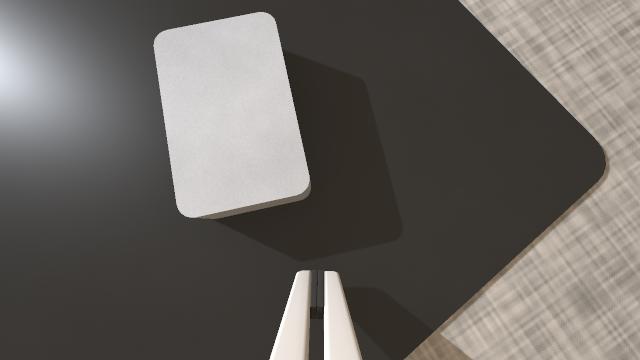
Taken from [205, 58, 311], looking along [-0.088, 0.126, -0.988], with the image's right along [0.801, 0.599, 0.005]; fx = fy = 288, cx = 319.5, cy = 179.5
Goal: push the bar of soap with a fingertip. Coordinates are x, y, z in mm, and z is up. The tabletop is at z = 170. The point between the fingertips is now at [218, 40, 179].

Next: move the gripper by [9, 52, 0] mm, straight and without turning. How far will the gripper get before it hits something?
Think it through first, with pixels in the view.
Path of the gripper's tip: [317, 276] to [400, 192]
Height above the table: 9 mm to 9 mm
Nothing is in the way.
Answer: All the way
